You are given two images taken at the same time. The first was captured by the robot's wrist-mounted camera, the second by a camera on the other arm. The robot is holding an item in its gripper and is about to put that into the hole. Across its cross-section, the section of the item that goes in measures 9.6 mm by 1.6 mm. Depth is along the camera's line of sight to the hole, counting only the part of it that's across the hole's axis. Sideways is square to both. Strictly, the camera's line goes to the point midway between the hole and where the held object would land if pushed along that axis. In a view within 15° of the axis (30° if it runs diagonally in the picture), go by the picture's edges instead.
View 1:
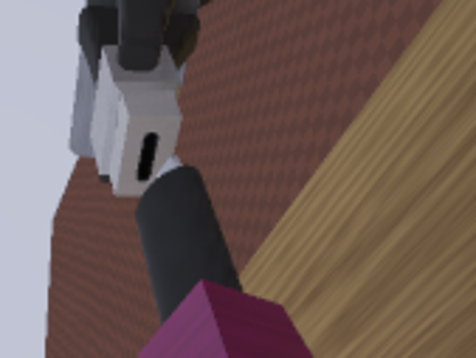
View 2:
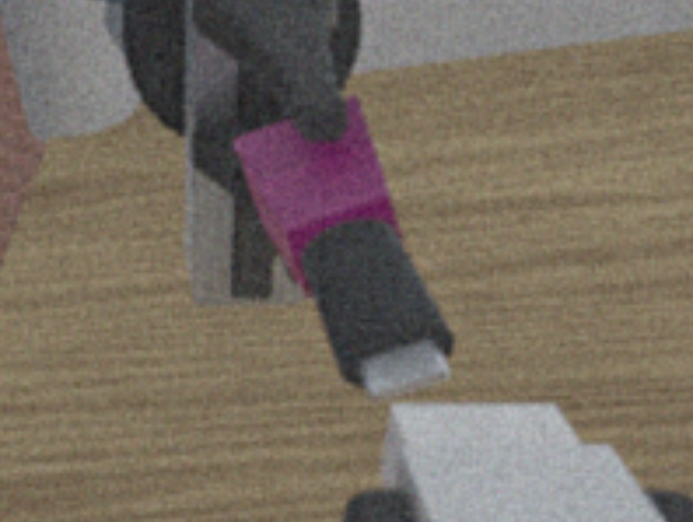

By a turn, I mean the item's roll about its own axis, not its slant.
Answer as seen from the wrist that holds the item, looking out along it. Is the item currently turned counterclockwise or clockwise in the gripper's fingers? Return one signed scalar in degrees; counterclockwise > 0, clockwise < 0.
-20
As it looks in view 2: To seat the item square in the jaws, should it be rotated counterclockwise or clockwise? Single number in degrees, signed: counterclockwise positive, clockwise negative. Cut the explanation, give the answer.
-20
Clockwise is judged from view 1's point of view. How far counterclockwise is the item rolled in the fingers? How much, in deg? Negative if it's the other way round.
-20
